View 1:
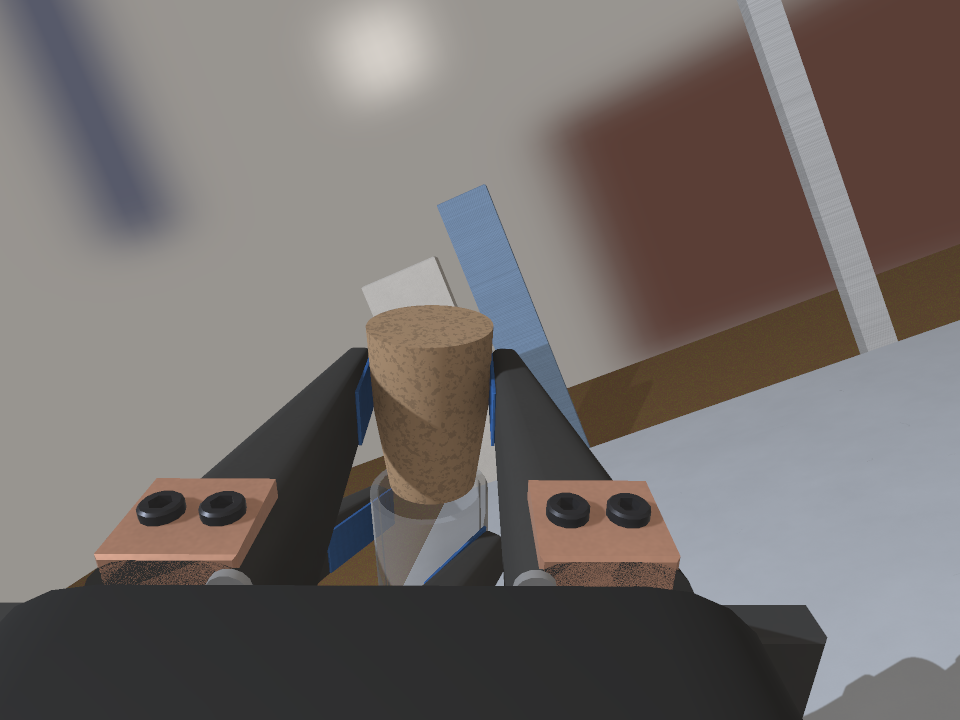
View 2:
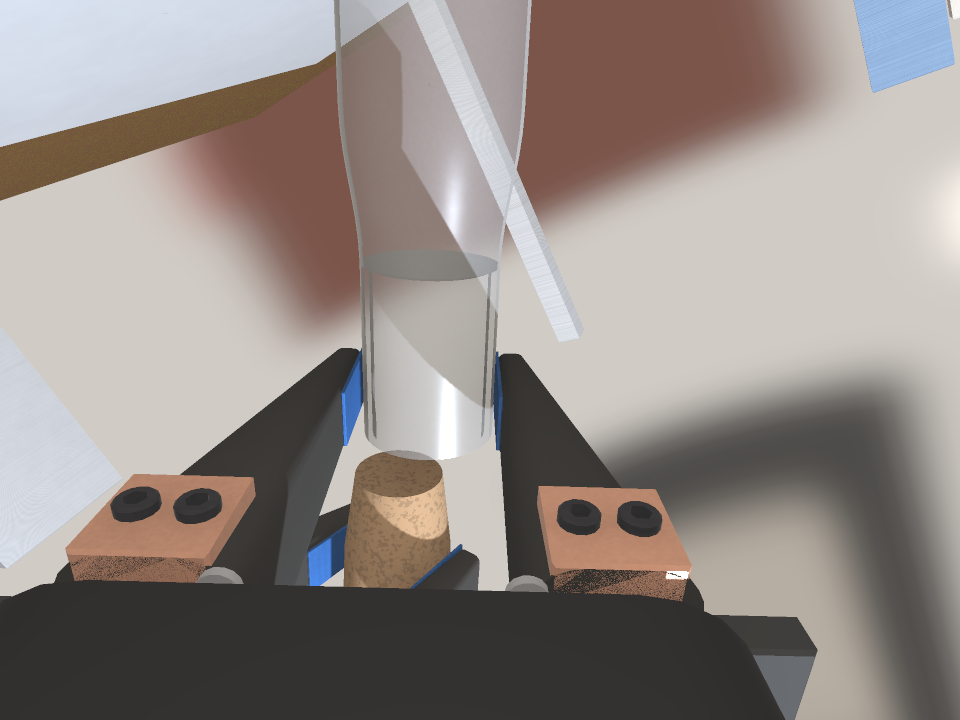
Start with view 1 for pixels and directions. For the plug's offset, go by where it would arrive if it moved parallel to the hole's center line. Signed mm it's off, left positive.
-1.1 mm
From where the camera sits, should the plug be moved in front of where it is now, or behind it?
behind
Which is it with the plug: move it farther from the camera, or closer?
Move it farther from the camera, 10.2 mm.
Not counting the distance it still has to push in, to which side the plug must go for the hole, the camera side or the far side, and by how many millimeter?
To the far side, 10.2 mm.
